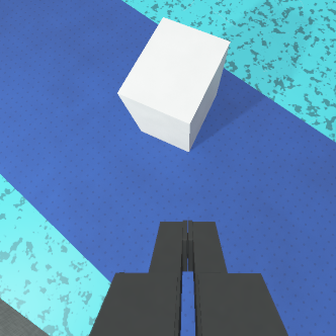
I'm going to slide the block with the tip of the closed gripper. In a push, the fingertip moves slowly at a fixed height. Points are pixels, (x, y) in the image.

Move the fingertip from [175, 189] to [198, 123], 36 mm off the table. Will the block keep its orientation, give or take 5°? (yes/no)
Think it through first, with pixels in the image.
In the image, it goes mostly up.
The center of mass is at [177, 94].
The push's line passes right of the center of mass.
Pushing up, right of the center of mass, turns it counterclockwise.
Answer: no
